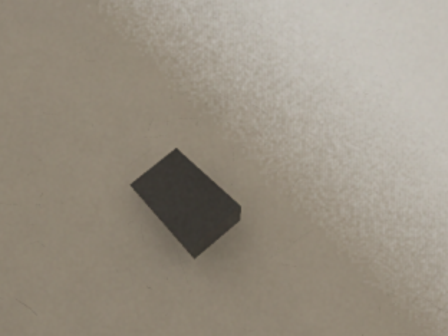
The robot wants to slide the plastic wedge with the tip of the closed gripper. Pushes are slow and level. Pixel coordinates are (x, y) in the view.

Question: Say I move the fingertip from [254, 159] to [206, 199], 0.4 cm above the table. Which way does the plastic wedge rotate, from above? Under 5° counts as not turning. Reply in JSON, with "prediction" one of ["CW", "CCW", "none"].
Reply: {"prediction": "none"}
